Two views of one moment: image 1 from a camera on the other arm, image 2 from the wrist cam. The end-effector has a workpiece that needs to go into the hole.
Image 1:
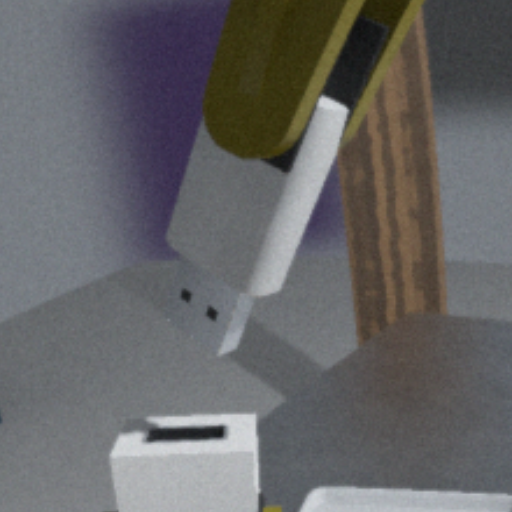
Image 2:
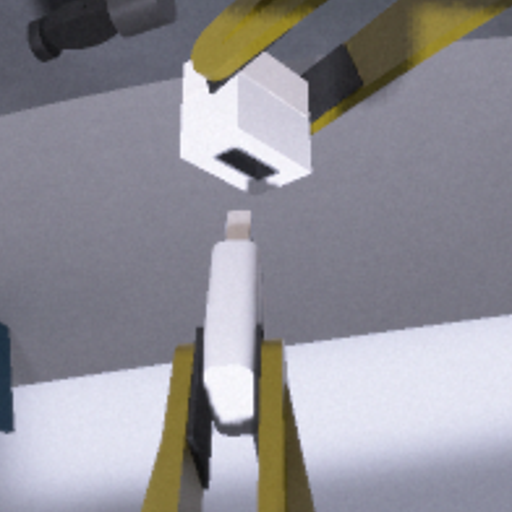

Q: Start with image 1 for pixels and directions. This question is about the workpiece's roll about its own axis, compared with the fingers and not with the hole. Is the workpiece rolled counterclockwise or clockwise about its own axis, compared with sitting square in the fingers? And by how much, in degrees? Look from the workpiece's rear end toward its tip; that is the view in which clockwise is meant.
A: 1 deg clockwise
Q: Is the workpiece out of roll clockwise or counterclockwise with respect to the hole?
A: Clockwise
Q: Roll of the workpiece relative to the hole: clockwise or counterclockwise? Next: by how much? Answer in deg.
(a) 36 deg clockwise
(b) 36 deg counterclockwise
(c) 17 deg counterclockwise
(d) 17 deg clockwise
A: a
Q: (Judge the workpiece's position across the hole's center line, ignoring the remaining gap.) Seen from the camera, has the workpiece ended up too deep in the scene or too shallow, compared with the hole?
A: Too shallow
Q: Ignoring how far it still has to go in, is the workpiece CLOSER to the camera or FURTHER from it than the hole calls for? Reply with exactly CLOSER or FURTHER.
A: CLOSER
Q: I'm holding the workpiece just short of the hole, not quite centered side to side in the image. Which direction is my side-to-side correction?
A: Leftward.
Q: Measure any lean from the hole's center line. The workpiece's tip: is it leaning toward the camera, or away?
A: away
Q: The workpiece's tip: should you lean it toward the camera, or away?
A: toward
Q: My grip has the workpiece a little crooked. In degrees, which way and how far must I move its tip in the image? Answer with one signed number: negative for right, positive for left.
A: -18°
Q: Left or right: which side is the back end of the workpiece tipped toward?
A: Right
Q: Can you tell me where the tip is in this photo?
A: [198, 332]
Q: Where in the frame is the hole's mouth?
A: [185, 433]
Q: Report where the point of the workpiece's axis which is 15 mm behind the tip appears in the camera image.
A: [227, 246]
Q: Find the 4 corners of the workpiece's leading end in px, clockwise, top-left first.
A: [161, 316], [180, 309], [236, 349], [217, 357]
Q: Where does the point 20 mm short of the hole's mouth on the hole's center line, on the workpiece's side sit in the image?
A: [175, 316]
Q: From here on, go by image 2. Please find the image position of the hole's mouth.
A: [247, 164]
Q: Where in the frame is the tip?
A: [242, 235]
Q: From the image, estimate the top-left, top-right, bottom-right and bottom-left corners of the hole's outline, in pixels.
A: [215, 157], [235, 147], [277, 171], [257, 180]
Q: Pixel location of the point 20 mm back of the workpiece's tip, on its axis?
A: [238, 310]
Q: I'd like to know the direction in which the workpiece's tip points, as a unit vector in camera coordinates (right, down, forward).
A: [-0.06, -0.76, 0.64]
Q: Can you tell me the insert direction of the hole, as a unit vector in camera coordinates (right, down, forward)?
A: [-0.06, -0.96, 0.26]
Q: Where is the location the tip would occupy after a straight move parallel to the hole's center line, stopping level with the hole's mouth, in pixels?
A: [242, 154]
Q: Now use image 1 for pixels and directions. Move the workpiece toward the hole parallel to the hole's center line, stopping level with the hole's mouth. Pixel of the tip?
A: [206, 437]
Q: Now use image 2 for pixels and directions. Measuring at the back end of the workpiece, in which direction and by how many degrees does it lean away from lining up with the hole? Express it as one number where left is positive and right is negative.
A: +3°
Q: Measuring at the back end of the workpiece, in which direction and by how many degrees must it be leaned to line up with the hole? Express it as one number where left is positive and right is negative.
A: -3°
